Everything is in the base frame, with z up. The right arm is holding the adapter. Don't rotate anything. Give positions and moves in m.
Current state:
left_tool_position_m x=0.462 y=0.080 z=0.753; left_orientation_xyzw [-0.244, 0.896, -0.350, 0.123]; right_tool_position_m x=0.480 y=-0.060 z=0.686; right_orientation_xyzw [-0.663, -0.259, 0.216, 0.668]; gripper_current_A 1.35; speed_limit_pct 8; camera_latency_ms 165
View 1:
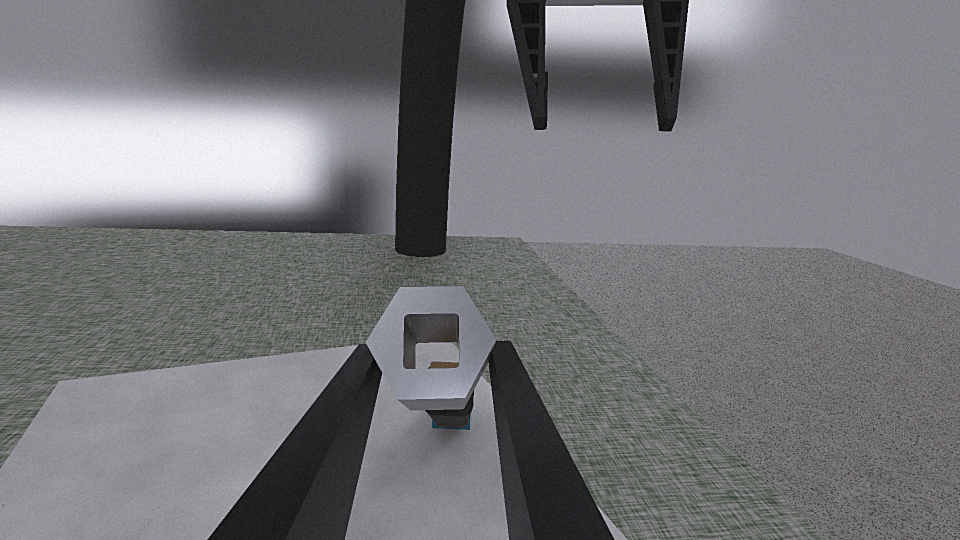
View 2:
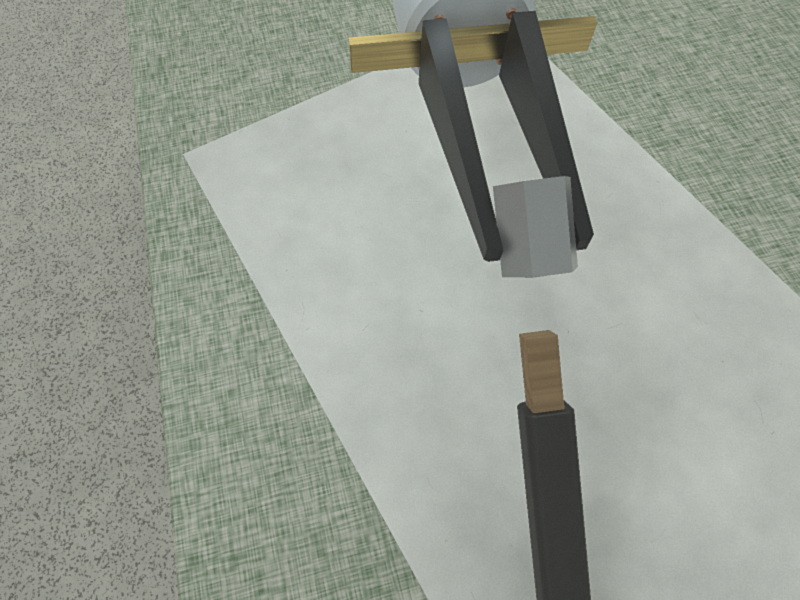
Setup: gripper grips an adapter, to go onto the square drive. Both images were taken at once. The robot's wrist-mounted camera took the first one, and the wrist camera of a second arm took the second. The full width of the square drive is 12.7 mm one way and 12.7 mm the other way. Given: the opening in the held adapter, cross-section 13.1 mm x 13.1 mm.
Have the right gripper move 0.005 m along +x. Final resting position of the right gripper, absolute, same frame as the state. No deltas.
x=0.485 y=-0.060 z=0.686

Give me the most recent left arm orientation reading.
[-0.244, 0.896, -0.350, 0.123]
